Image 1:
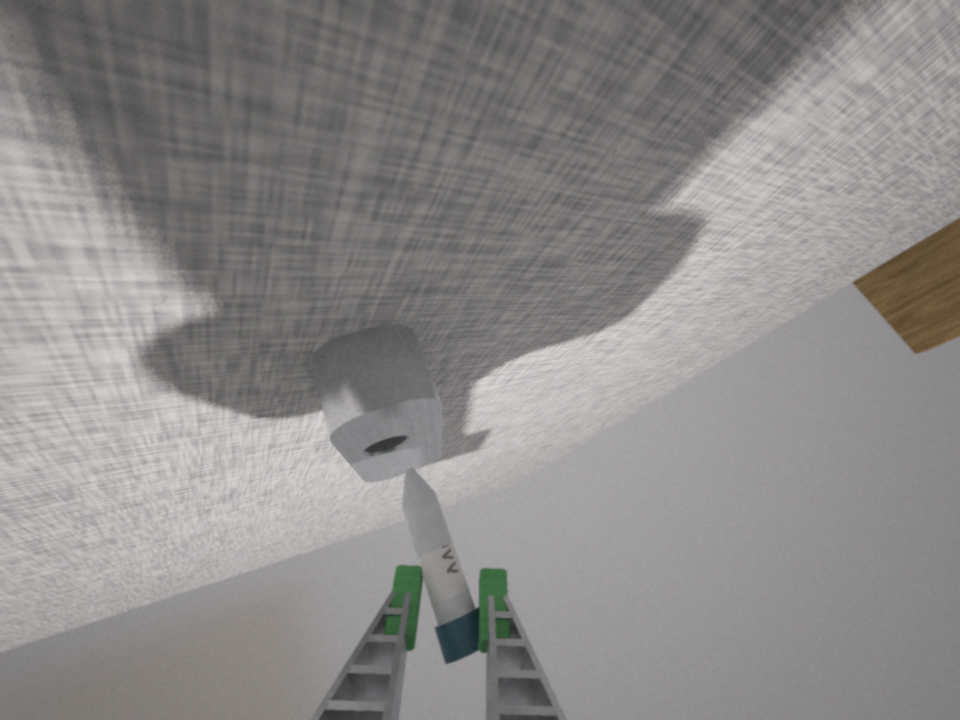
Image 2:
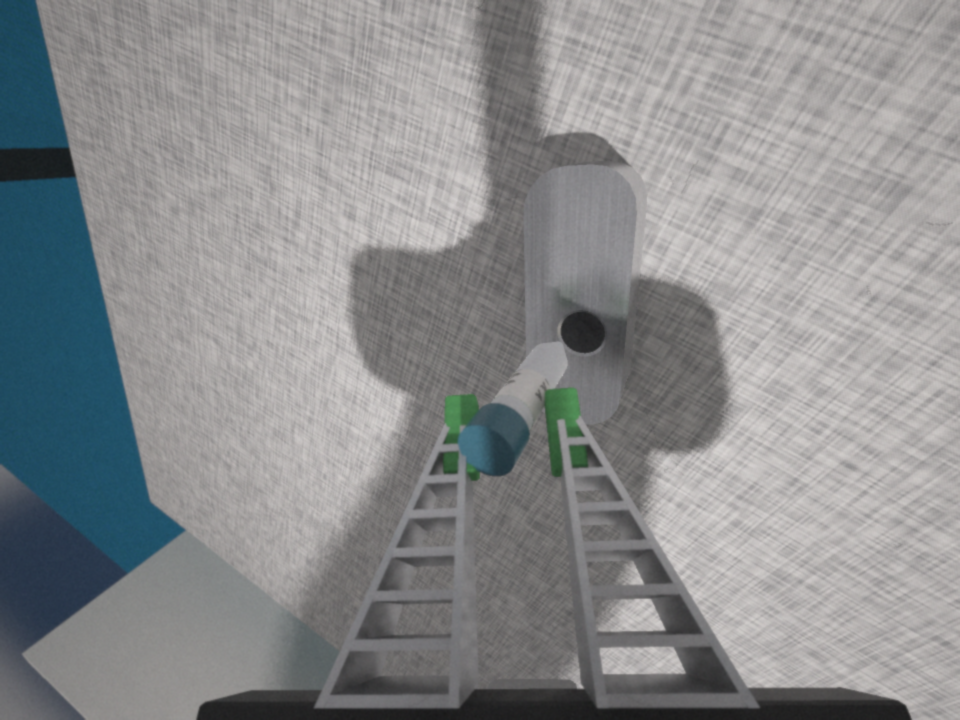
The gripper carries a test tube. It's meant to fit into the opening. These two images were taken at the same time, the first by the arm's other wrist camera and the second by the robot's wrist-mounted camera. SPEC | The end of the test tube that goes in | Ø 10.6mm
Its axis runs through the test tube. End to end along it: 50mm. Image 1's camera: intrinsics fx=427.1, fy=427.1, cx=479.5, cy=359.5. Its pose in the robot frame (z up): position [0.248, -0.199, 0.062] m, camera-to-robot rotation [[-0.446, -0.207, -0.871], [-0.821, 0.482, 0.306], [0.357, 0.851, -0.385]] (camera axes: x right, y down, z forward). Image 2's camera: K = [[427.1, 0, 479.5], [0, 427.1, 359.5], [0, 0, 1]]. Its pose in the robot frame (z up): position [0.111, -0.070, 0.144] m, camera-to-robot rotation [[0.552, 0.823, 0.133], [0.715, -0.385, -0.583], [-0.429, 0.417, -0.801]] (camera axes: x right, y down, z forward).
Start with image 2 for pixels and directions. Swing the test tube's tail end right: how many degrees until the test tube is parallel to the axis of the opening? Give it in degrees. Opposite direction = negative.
1
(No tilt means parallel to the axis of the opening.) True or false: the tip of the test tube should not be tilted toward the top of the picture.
True
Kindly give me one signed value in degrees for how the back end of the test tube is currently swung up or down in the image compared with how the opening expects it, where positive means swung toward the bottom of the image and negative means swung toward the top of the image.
+2°
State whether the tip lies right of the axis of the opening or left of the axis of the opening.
Left
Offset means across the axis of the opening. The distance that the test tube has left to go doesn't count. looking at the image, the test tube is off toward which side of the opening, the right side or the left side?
the left side
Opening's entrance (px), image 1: [387, 446]
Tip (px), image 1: [409, 469]
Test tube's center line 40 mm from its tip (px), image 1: [454, 610]
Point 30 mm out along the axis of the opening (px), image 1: [415, 543]
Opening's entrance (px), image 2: [581, 333]
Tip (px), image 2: [558, 345]
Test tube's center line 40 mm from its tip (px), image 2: [505, 423]
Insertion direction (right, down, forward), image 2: [0.43, -0.42, 0.80]
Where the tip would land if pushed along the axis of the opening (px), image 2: [567, 333]
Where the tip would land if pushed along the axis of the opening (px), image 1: [400, 441]
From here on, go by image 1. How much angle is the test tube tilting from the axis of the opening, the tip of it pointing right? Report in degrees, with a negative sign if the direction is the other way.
-1
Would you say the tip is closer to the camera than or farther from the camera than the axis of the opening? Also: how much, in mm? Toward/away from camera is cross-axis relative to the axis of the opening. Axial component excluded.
Closer, 0.5 mm
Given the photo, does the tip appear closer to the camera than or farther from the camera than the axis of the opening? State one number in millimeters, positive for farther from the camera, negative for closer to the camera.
-0.5
